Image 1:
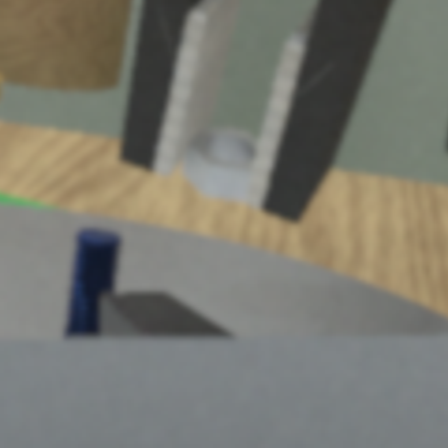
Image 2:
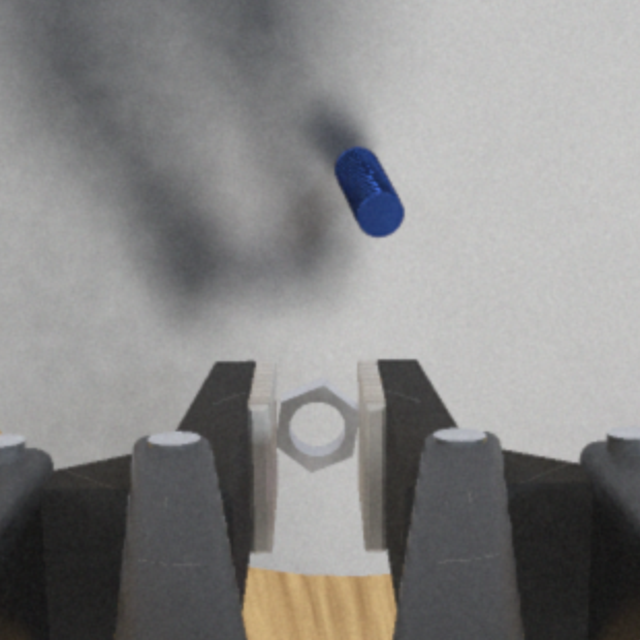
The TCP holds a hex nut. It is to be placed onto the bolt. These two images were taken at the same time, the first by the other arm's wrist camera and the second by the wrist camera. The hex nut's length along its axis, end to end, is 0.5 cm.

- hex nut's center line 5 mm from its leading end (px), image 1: [229, 148]
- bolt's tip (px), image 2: [381, 216]
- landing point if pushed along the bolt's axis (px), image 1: [217, 208]
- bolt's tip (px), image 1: [99, 234]
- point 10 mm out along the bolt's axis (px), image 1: [109, 156]
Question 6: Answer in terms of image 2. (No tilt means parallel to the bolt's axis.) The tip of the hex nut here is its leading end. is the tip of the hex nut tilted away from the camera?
yes
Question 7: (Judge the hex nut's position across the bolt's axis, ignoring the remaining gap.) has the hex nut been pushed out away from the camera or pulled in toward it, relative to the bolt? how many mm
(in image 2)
pushed out away from the camera, 21 mm
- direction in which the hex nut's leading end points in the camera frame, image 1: [-0.07, 0.81, 0.58]
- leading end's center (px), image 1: [221, 179]
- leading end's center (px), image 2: [317, 419]
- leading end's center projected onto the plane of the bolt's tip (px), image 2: [311, 402]
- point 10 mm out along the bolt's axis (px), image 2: [399, 253]
